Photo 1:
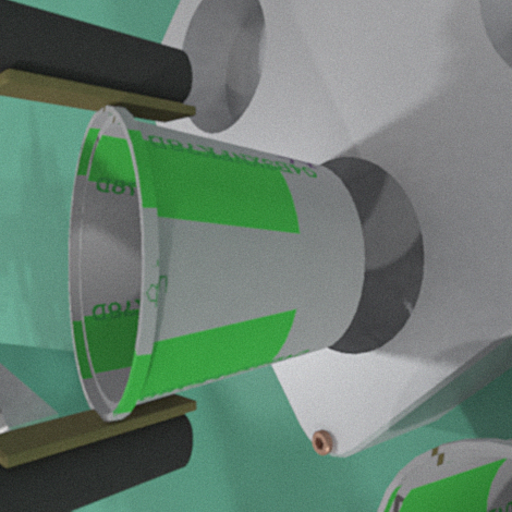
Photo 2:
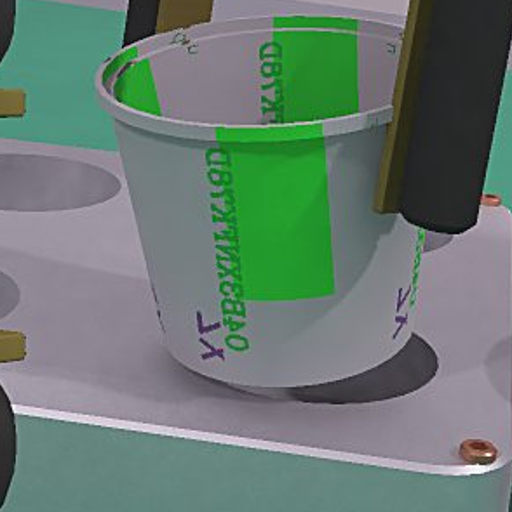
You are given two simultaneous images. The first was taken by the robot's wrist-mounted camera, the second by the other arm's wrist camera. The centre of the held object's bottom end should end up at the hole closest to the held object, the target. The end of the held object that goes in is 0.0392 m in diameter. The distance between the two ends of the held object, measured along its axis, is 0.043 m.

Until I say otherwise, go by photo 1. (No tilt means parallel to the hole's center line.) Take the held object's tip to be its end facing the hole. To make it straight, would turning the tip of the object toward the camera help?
No
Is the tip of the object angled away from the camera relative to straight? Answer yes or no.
no
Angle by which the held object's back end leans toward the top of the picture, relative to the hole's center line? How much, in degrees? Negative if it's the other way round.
1
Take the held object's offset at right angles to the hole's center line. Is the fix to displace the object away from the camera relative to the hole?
No
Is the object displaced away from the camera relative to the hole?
Yes
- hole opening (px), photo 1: [340, 254]
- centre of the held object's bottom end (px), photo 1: [304, 256]
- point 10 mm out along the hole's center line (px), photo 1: [306, 256]
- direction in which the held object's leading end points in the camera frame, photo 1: [0.85, 0.02, 0.52]
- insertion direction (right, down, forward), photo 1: [0.75, 0.01, 0.66]
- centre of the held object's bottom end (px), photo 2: [288, 323]
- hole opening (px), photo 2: [308, 348]
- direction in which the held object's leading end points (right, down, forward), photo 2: [0.05, 0.94, 0.34]
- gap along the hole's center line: 5.5 mm
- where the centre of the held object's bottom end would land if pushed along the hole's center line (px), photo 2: [285, 355]
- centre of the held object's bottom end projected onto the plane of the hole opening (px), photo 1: [322, 255]
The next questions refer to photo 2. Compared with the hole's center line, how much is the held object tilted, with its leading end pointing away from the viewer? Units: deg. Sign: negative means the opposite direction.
7
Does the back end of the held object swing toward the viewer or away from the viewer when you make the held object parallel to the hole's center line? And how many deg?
away, 7°
